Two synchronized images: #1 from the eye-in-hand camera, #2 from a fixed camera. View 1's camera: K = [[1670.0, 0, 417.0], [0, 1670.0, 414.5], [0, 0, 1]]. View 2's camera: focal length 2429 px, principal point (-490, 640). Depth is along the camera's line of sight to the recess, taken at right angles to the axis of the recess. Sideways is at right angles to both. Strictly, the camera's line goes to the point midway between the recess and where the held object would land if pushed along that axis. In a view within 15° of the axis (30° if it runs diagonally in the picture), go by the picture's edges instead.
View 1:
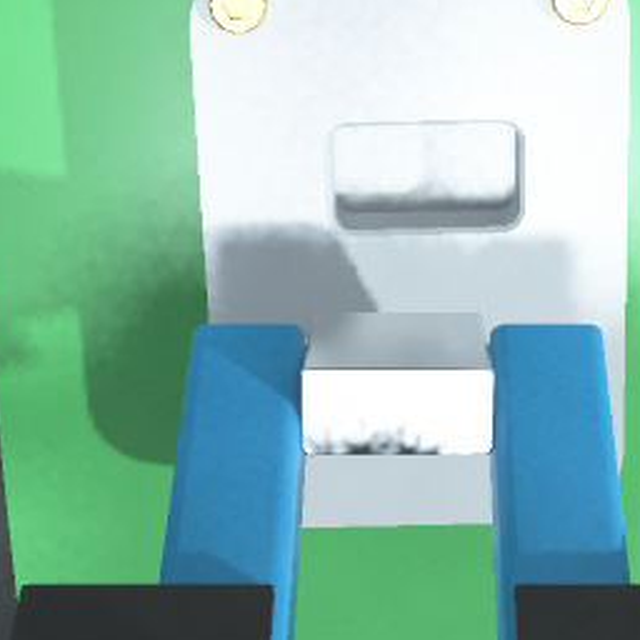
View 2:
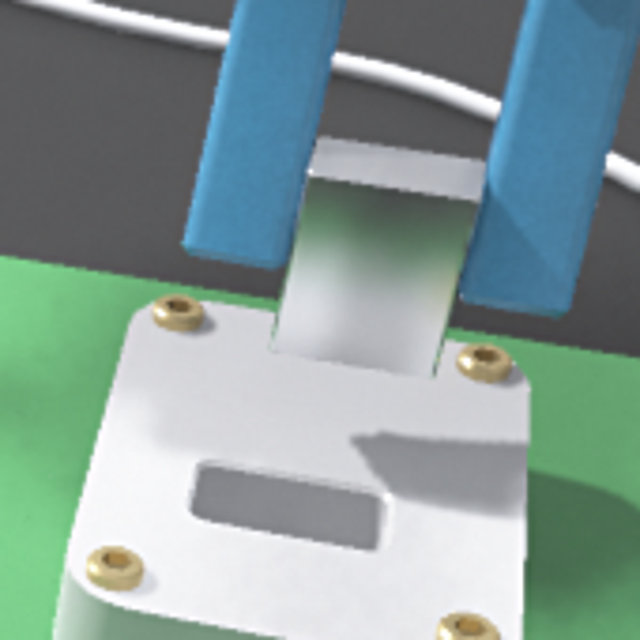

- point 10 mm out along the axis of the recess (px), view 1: (425, 195)
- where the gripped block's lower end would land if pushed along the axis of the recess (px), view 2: (333, 430)
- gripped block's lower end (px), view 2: (353, 347)
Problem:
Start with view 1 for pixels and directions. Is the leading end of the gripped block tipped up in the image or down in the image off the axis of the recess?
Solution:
down
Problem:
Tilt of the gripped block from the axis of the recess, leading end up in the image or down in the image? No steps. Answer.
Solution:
down
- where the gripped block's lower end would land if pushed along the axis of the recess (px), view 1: (398, 323)
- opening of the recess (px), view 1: (425, 178)
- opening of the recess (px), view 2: (290, 504)
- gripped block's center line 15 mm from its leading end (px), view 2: (381, 233)
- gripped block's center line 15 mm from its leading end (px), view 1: (397, 388)
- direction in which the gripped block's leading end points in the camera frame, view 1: [-0.01, -0.28, 0.96]
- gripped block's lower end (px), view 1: (398, 351)
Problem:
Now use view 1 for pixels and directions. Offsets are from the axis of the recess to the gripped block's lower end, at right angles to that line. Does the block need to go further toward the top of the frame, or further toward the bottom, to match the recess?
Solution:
Further toward the top
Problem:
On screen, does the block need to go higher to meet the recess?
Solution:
Yes
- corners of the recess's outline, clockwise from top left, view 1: (328, 128), (520, 123), (520, 227), (332, 231)
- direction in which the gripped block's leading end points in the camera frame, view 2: [0.02, 0.76, 0.65]
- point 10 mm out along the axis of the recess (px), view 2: (308, 430)
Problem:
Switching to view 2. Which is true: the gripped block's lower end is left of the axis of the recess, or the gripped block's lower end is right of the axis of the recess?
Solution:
right
